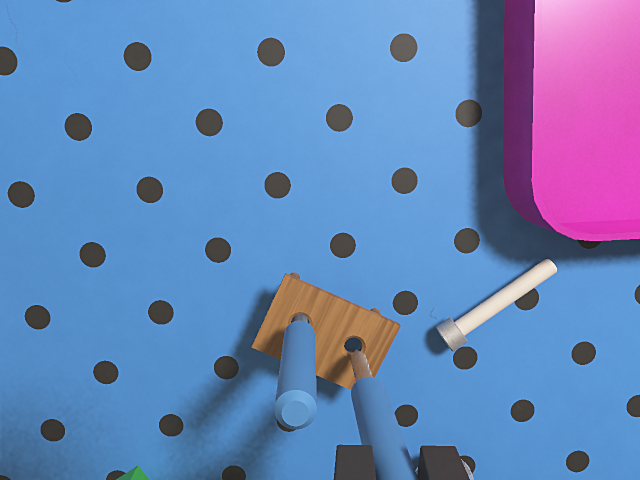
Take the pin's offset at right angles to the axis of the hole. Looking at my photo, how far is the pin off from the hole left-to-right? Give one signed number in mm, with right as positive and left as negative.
+0.7 mm
